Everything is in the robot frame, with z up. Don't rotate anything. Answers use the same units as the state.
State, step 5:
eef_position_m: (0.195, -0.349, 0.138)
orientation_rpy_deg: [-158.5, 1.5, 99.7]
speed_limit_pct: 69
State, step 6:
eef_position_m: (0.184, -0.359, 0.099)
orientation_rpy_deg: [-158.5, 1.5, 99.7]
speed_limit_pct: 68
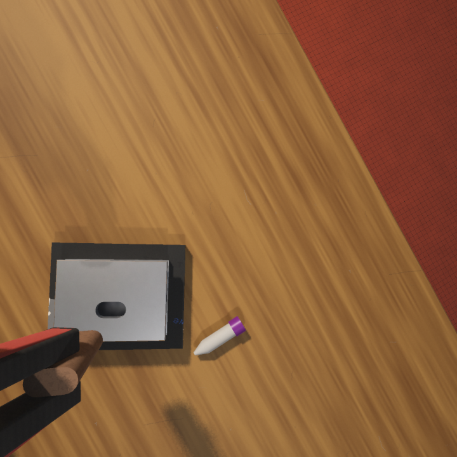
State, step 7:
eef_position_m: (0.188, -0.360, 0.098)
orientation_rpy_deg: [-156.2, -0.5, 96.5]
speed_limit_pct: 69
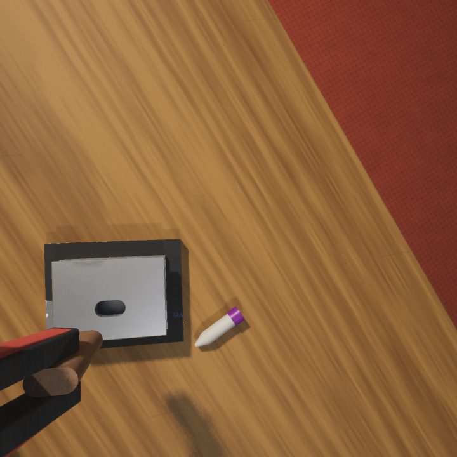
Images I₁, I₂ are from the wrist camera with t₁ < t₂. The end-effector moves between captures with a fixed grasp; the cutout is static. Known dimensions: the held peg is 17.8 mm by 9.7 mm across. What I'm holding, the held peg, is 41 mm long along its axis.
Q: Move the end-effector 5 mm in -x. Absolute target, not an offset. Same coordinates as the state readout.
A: (0.183, -0.360, 0.098)
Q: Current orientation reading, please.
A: [-156.2, -0.5, 96.5]
